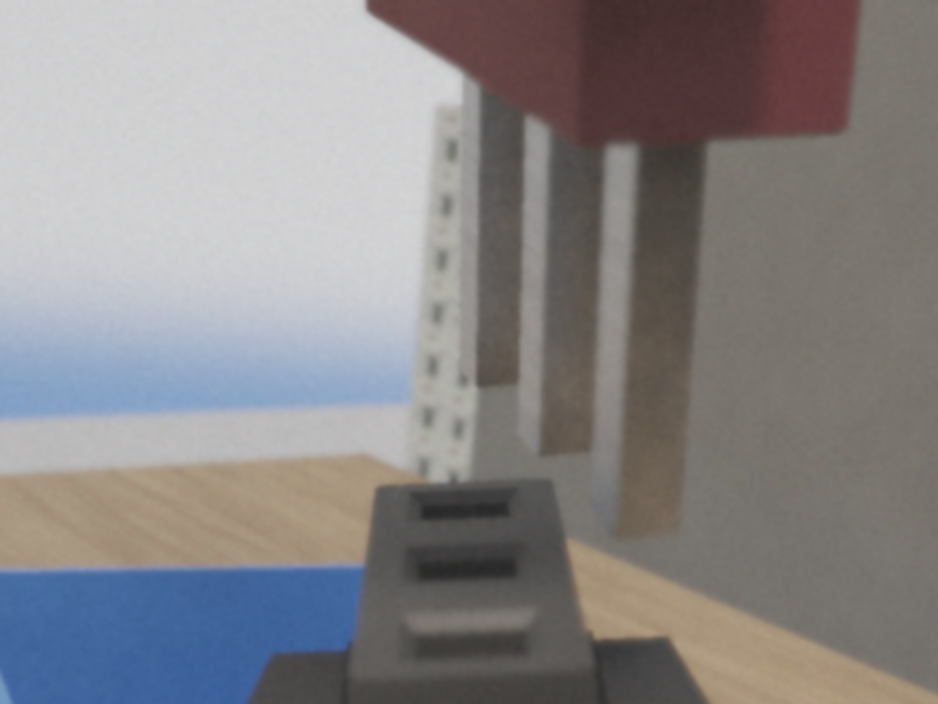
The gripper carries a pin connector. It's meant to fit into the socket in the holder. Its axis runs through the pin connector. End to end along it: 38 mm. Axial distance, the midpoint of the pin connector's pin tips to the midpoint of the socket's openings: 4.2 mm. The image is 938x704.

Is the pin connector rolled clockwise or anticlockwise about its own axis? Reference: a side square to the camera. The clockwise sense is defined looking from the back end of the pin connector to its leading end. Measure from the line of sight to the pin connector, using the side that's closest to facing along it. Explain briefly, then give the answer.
Across its leading end, its midline runs from (528, 446) to (586, 440)
Square to the camera, that would run from (526, 442) to (588, 444)
So it's rolled about 20° anticlockwise
So: Anticlockwise
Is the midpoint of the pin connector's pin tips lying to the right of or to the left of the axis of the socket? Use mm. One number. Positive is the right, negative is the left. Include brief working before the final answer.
Leading end at (557, 443), socket at (467, 561)
Gap along the axis ≈ 4.2 mm
Pushed straight in, it lands at (559, 513)
Its miss has a component of 93.7 px to the right
Scale that way ≈ 17.76 px/mm
Offset = 93.7 / 17.76 = 5.3 mm
So: +5.3
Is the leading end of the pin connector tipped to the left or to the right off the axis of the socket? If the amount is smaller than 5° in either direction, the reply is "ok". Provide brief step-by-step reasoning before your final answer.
Leading end at (557, 443)
20 mm back along its center line: (570, 86)
If it were straight, that would be at (548, 80)
The difference has a component of 20.2 px to the right
At about 18.74 px/mm, that's 20.2 / 18.74 = 1.1 mm
Its back end leans asin(1.1 / 20) = 3° that way, so its leading end points to the left
So: ok
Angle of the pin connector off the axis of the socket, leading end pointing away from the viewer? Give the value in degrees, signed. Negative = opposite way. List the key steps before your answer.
If it were straight, the pin connector would be seen about 77° from end-on
It's seen about 69° from end-on
Its back end leans 77 - 69 = 8° toward the viewer, so its leading end points away from the viewer
So: +8
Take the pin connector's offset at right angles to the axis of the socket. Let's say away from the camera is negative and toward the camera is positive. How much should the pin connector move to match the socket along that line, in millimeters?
+9.2 mm
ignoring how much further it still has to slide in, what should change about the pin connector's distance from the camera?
make it closer
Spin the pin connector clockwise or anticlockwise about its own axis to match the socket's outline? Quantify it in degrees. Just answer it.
16° clockwise
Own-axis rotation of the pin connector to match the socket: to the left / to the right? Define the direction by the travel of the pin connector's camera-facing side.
Left
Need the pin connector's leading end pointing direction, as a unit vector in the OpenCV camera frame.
[-0.02, 0.88, 0.47]
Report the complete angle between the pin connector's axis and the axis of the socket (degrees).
9
